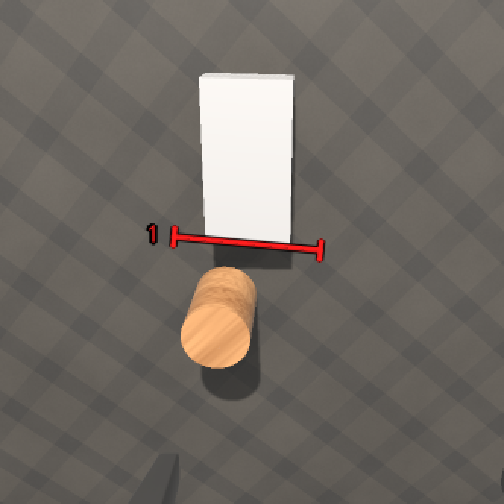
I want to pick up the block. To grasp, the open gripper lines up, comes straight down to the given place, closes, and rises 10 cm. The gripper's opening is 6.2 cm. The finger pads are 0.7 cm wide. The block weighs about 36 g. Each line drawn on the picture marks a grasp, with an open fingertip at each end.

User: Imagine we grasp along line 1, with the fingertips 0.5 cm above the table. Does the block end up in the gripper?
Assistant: No.
